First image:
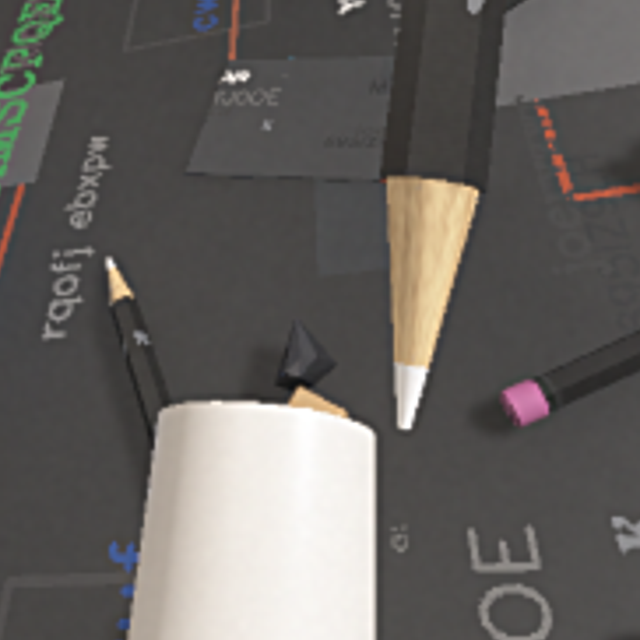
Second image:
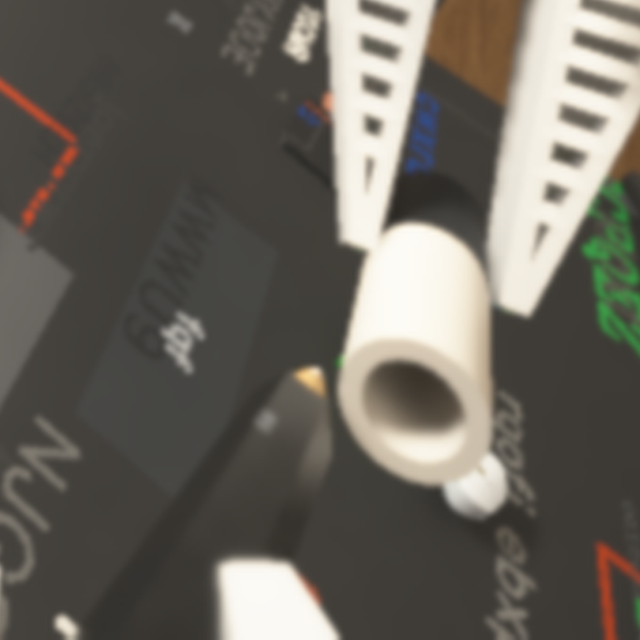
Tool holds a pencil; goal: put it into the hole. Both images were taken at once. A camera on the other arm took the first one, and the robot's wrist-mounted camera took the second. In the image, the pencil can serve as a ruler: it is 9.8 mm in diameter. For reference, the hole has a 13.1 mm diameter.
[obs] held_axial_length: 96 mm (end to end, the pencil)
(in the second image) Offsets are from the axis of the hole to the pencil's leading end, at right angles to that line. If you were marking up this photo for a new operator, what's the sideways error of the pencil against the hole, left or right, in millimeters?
Left, 12 mm
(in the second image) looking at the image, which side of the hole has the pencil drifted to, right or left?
left
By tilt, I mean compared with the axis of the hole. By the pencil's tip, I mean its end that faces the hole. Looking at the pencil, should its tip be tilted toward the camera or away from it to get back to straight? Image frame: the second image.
toward
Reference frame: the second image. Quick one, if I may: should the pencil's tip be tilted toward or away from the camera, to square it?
Toward
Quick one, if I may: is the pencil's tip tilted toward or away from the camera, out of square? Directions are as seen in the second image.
Away
